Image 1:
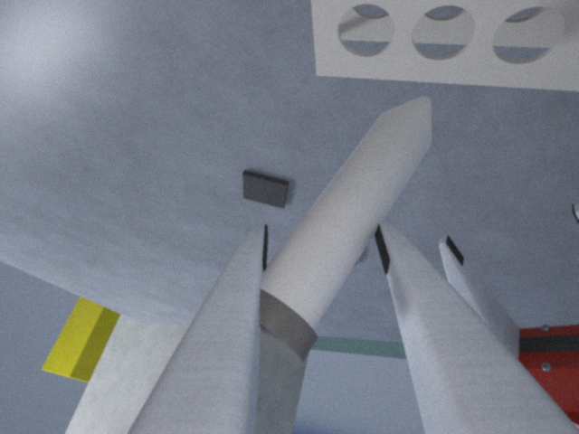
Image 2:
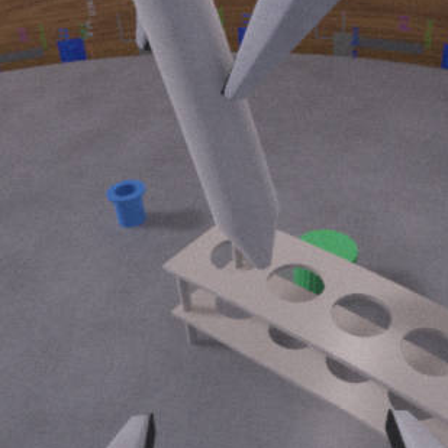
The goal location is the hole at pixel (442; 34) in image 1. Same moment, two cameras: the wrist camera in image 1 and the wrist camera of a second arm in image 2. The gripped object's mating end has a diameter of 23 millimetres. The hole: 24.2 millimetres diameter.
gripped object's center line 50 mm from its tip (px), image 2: [222, 138]
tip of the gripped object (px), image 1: [424, 102]
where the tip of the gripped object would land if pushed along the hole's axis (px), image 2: [264, 303]
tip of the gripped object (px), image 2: [263, 265]
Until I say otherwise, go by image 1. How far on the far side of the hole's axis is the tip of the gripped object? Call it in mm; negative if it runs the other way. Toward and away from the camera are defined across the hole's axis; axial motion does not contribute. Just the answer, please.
17.5
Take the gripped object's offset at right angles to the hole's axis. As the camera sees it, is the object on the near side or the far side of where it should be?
the far side
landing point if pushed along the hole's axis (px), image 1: [427, 71]
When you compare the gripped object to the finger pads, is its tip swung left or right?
right
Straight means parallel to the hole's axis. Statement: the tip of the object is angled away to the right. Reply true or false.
true
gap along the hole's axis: 19.7 mm
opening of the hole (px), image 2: [296, 282]
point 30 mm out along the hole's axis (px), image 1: [439, 84]
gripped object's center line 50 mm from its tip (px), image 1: [368, 182]
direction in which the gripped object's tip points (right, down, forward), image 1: [0.56, -0.72, 0.42]
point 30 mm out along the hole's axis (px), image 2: [297, 223]
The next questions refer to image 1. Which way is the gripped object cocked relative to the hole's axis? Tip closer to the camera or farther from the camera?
farther
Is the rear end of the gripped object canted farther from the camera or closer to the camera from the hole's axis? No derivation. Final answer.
closer
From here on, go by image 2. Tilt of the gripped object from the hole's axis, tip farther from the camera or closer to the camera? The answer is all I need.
closer
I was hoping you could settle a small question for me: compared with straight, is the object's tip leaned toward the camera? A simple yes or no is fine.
Yes
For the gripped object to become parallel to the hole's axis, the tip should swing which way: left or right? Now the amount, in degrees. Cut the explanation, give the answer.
left, 15°
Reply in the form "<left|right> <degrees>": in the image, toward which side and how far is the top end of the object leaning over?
left 15
